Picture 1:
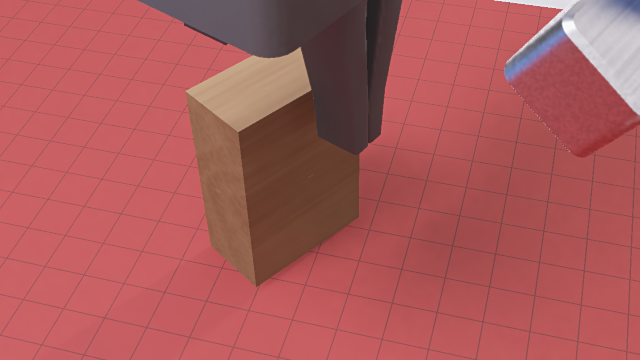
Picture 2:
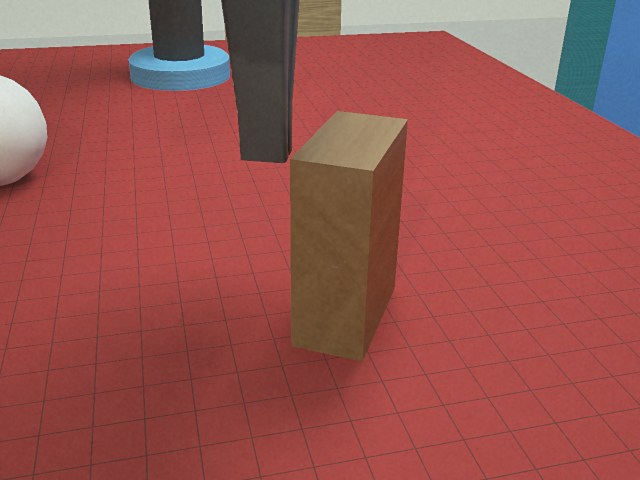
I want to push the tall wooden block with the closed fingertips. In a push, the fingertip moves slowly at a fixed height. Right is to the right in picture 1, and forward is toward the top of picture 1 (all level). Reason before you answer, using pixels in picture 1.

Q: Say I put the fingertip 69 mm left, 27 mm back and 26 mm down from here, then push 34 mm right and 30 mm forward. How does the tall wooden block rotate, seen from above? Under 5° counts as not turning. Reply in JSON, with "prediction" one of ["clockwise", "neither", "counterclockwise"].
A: Center of mass: (280, 160)
Path: (154, 243) to (254, 181)
Looking along the push, its line passes 8 mm right of the center of mass.
Pushing on the right turns it counterclockwise.
Answer: {"prediction": "counterclockwise"}
